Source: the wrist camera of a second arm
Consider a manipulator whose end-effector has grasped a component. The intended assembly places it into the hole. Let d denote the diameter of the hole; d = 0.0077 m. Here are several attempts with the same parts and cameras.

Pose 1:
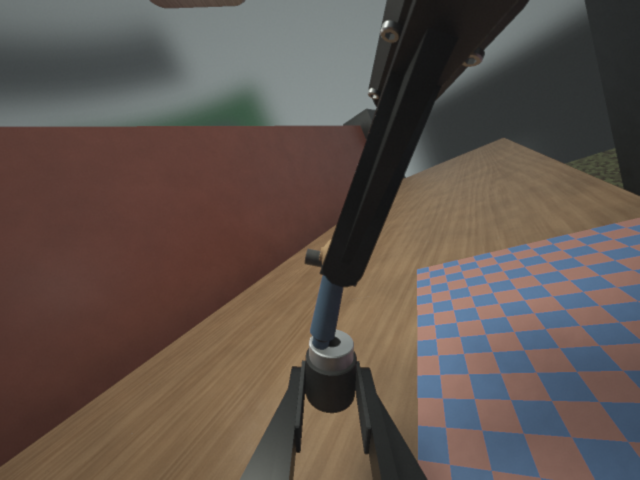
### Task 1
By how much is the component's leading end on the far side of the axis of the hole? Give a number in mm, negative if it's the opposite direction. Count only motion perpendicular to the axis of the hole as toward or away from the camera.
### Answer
-3.7
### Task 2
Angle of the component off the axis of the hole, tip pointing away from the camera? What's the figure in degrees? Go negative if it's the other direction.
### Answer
1
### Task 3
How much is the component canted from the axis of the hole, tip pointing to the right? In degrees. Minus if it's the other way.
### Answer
-9
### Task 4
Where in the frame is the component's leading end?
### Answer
[320, 344]
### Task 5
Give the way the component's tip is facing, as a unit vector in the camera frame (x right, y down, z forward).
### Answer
[-0.18, 0.96, 0.21]

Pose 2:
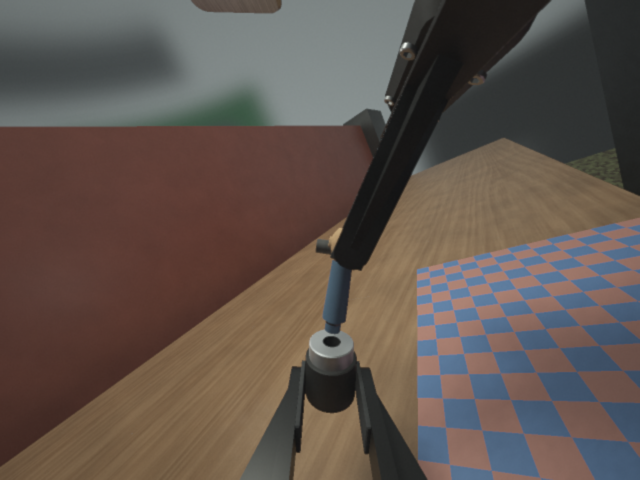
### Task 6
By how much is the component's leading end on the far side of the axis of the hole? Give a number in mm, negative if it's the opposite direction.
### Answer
2.6
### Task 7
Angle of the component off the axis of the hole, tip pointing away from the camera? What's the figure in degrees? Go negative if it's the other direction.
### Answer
-7
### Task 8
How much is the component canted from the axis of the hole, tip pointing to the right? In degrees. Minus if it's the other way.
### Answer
-6
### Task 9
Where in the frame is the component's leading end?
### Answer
[332, 330]
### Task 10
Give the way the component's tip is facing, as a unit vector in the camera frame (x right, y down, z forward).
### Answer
[-0.14, 0.99, 0.08]

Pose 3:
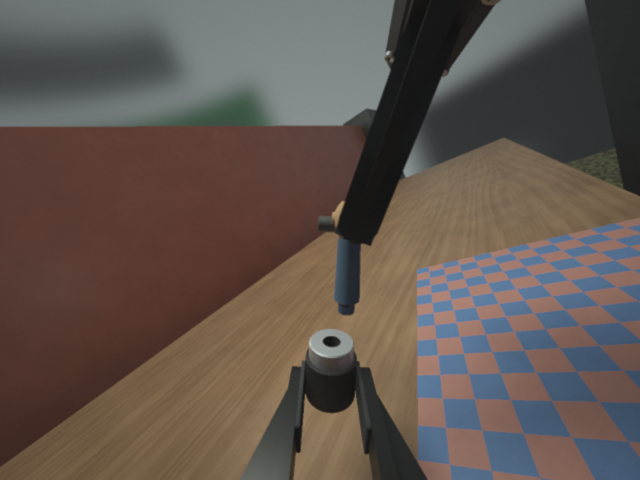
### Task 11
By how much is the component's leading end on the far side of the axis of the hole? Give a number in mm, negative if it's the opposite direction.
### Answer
-0.3
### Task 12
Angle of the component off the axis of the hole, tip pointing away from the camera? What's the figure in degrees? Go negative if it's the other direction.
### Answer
0
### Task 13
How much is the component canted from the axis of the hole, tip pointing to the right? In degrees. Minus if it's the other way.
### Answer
0
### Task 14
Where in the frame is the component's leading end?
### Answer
[346, 311]
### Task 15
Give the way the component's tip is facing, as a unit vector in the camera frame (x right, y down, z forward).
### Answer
[-0.02, 0.98, 0.20]

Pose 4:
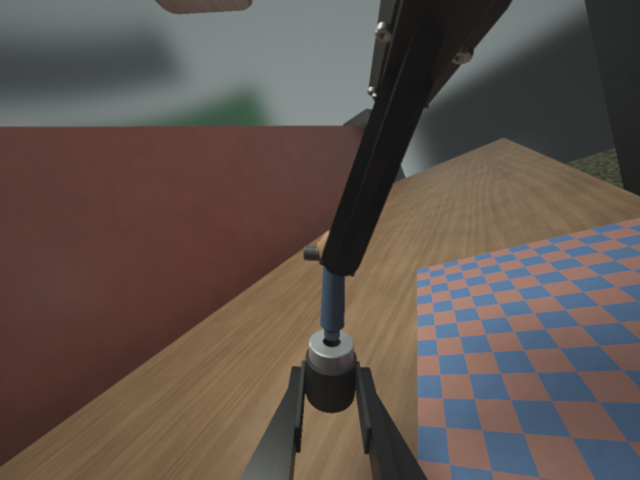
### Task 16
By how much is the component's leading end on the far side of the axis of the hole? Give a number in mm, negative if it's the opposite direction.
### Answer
0.0
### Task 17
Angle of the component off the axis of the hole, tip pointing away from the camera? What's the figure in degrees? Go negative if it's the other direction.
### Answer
0
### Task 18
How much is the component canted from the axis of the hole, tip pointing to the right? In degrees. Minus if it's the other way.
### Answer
0
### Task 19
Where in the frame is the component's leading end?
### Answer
[331, 335]
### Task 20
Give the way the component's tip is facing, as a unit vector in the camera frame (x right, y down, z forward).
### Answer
[-0.02, 0.98, 0.20]

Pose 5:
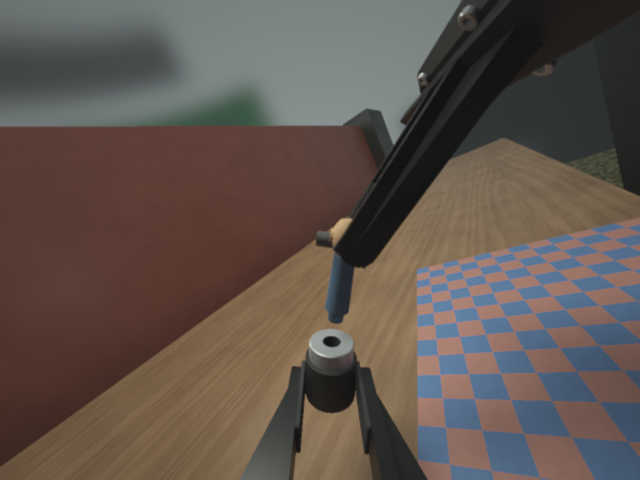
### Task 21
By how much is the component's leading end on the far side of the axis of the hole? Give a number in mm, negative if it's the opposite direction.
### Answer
4.4
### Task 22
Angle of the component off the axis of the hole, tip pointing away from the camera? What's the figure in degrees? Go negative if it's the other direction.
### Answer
7
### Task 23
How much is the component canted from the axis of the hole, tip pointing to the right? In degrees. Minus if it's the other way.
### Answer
-5
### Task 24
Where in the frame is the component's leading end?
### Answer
[335, 319]
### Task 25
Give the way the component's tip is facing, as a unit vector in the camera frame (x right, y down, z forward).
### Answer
[-0.10, 0.94, 0.31]

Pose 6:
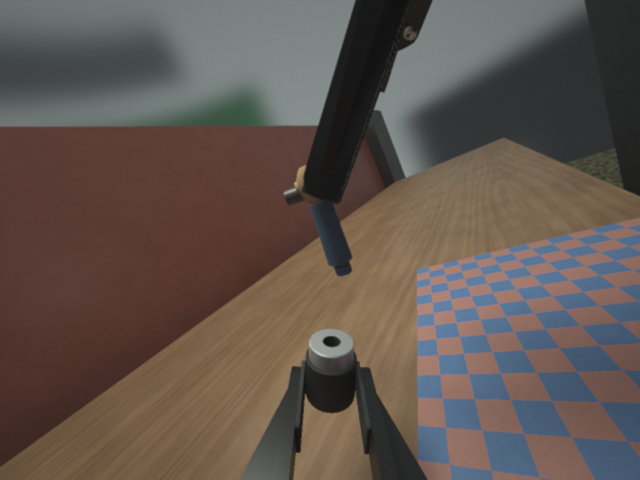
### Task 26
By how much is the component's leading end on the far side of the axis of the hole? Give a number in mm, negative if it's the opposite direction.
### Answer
2.8
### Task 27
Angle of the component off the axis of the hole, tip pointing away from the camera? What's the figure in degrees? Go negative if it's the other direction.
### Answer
4
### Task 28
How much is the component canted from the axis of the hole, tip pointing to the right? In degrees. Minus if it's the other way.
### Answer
20
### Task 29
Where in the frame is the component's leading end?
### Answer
[344, 272]
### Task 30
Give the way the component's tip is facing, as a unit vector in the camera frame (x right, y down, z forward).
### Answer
[0.33, 0.92, 0.21]

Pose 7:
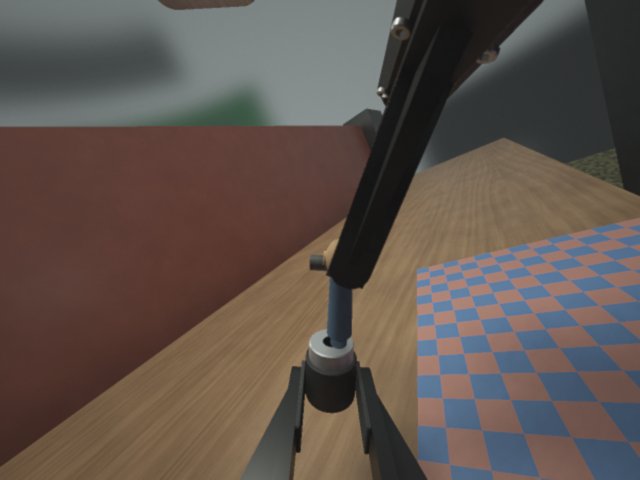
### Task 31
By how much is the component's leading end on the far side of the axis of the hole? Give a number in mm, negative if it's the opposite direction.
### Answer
-1.5
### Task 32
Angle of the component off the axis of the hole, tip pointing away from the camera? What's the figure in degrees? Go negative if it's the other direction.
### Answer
5
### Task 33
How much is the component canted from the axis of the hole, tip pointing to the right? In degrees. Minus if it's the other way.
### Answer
0
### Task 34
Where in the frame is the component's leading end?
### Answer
[338, 343]
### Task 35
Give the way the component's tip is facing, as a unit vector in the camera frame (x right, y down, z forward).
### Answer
[-0.01, 0.96, 0.28]

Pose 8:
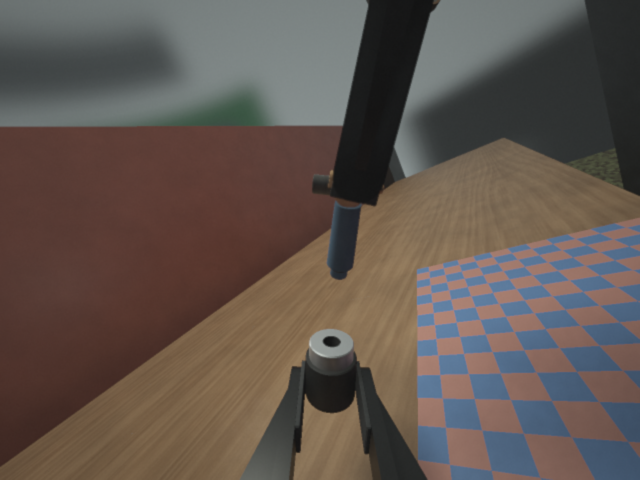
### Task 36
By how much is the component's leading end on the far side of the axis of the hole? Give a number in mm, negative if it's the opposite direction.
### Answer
-0.2
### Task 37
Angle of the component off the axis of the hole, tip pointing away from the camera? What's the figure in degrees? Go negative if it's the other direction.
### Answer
20
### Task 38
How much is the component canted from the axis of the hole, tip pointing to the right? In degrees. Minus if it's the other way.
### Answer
-4
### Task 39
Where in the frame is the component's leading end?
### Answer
[338, 274]
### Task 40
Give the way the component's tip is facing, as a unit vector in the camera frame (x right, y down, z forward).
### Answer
[-0.06, 0.85, 0.53]
